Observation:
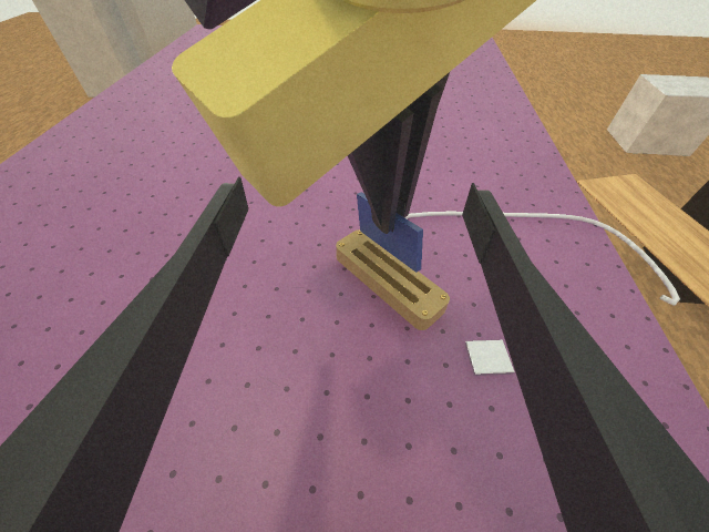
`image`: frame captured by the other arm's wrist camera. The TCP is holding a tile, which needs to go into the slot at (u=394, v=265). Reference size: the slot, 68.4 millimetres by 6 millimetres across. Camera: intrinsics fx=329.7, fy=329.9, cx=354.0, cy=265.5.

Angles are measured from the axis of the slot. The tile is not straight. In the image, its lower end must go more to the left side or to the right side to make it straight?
left
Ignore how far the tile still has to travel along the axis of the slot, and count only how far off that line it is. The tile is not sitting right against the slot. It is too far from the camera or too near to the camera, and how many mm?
Too far from the camera, by 4.4 mm.
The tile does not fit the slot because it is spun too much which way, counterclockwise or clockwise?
clockwise
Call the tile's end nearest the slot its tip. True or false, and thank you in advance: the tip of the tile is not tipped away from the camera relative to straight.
True
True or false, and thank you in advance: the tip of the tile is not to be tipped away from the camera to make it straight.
False
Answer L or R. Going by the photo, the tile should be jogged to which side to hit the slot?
R
